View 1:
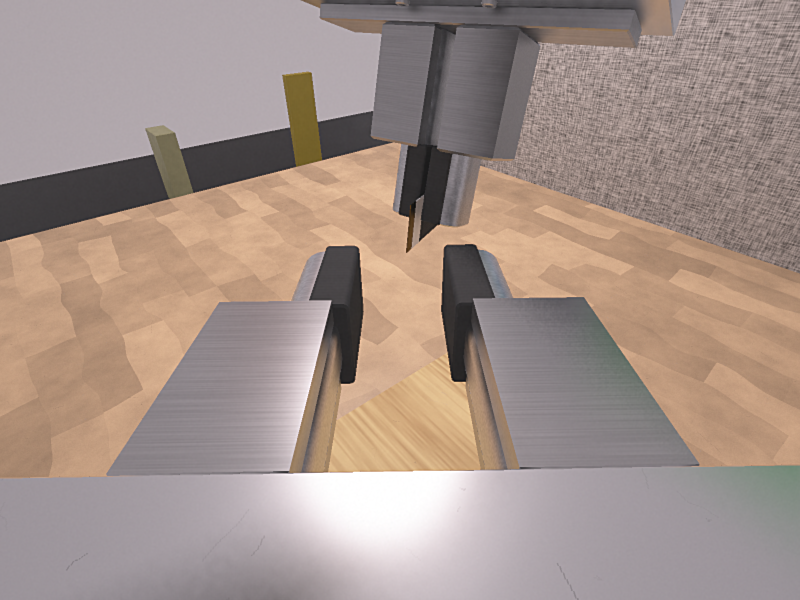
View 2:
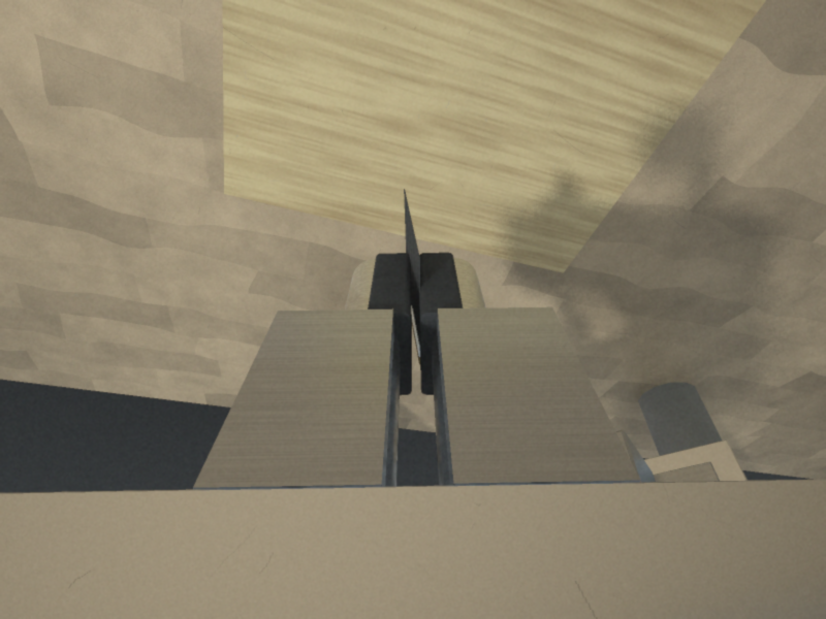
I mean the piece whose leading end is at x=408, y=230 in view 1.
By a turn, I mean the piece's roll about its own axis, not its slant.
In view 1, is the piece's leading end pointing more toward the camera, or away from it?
toward
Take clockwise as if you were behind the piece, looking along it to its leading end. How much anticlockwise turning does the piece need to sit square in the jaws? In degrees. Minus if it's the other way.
-8.0
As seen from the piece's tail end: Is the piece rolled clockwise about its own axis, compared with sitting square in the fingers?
no
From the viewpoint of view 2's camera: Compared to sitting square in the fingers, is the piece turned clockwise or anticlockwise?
anticlockwise
